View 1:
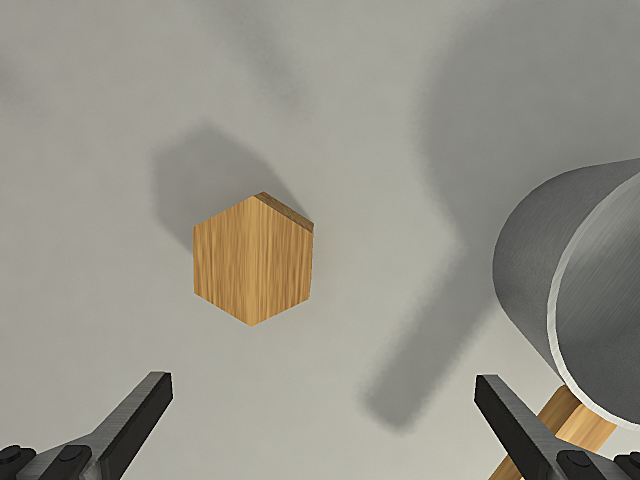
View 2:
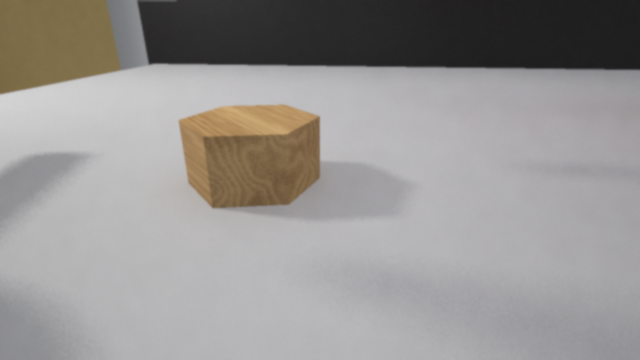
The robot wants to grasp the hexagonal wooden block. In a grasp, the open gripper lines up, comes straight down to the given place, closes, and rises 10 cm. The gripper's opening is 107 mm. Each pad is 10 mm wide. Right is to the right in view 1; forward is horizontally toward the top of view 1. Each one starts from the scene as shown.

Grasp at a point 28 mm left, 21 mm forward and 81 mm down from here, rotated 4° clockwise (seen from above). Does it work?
Yes

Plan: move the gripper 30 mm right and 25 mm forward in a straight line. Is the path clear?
Yes

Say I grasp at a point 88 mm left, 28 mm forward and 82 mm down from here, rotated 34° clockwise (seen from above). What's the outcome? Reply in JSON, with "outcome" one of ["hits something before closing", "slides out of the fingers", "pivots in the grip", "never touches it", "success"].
{"outcome": "hits something before closing"}

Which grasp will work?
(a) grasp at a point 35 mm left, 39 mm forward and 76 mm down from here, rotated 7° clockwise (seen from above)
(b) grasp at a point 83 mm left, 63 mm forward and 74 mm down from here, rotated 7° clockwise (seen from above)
(a)

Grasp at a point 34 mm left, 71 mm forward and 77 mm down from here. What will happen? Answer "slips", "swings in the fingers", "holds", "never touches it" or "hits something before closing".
never touches it

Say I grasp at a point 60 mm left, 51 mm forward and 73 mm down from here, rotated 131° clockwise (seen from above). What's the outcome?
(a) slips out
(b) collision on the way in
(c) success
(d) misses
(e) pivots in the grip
a

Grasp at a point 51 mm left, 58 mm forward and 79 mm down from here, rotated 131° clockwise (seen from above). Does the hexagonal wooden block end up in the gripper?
No.

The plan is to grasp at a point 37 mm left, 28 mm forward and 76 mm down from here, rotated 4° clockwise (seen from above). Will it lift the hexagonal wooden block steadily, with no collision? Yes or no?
Yes

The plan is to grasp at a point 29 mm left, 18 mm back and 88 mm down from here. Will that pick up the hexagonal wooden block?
No
